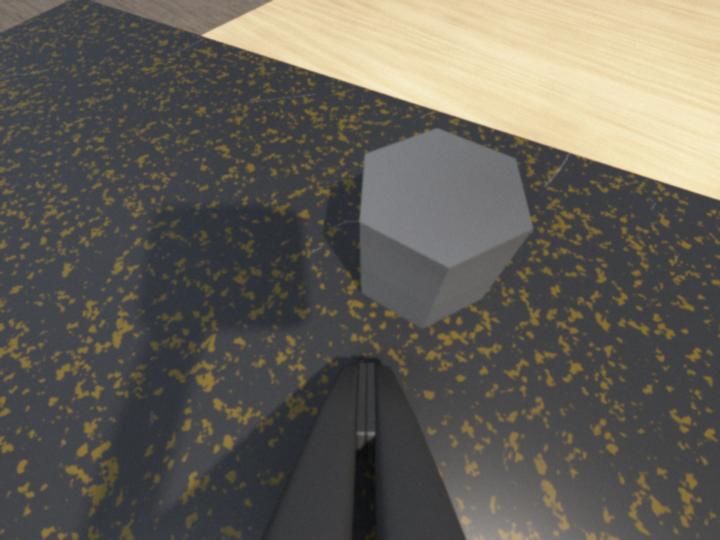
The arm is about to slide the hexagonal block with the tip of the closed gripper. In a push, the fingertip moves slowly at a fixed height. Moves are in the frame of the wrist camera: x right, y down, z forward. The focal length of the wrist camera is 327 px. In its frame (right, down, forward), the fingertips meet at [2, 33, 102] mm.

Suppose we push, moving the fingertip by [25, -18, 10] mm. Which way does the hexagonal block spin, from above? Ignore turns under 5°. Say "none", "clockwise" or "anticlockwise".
anticlockwise
